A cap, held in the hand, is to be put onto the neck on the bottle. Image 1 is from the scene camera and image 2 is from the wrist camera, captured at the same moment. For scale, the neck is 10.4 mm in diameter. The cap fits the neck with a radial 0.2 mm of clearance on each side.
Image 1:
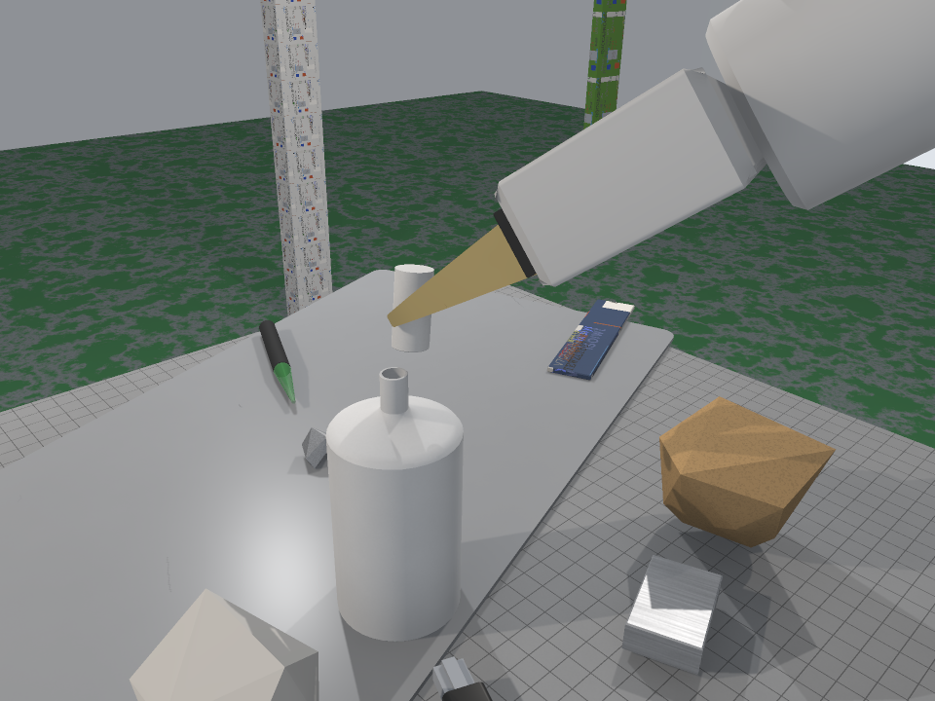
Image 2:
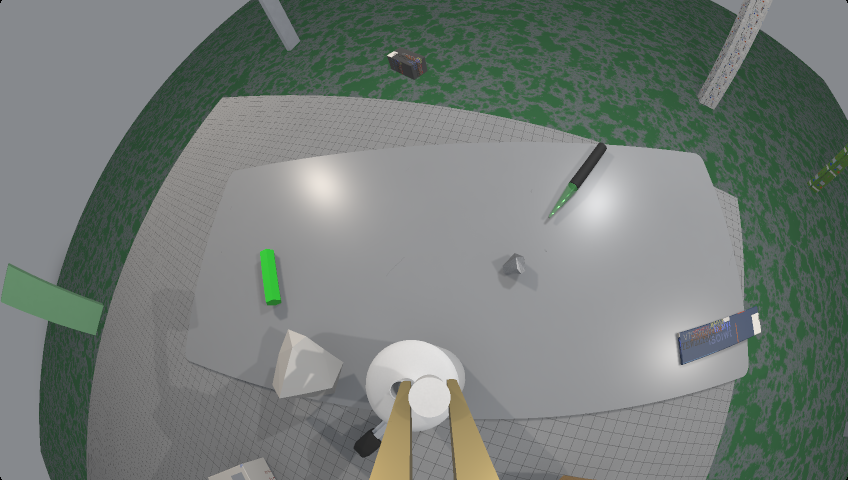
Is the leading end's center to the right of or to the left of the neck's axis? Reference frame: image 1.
right
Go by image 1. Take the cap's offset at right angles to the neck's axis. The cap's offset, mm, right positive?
6 mm
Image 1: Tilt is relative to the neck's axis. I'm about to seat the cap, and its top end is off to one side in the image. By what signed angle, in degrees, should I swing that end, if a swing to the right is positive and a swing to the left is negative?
-4°
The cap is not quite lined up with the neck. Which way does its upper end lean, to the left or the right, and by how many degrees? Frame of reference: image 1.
To the right, 4°
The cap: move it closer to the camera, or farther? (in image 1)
Closer
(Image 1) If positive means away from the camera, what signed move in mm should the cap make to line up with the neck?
-13 mm
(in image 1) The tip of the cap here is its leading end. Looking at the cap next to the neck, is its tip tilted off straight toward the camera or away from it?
Its tip is tilted off toward the camera.
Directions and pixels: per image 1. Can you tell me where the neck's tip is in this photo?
(393, 373)
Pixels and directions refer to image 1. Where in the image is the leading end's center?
(410, 346)
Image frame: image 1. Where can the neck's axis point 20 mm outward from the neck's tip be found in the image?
(392, 323)
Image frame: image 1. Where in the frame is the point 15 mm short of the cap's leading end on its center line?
(412, 308)
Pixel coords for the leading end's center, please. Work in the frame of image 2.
(429, 390)
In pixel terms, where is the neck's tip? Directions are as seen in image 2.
(399, 390)
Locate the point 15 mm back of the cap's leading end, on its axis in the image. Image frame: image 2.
(429, 393)
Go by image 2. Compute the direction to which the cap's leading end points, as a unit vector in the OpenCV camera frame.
[0.01, 0.40, 0.92]
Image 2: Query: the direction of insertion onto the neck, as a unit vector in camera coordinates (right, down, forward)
[0.17, 0.38, 0.91]
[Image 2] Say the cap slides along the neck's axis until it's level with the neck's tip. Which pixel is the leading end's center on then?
(430, 389)
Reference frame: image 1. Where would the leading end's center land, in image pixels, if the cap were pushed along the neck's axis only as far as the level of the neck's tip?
(410, 357)
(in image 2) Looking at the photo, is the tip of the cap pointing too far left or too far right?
It's pointing too far left.
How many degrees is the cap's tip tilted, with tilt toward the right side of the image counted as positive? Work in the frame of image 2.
-9°
